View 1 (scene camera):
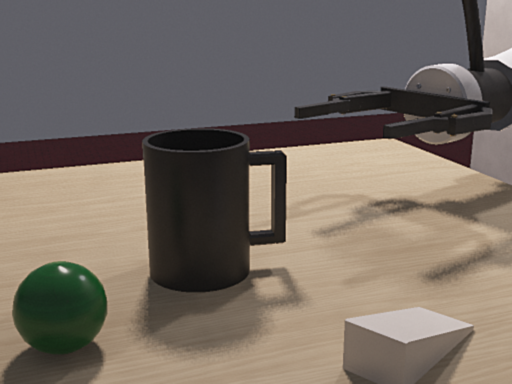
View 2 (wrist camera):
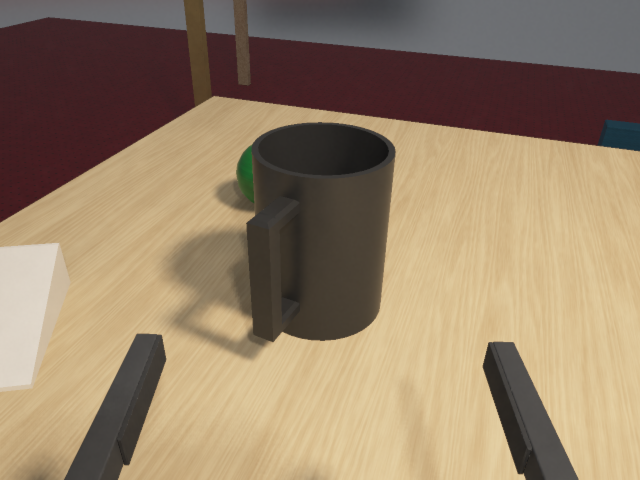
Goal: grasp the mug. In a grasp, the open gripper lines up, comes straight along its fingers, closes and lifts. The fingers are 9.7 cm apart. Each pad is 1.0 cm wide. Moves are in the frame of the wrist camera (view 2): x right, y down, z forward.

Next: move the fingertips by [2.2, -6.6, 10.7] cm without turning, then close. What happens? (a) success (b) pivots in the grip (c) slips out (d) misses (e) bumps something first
e
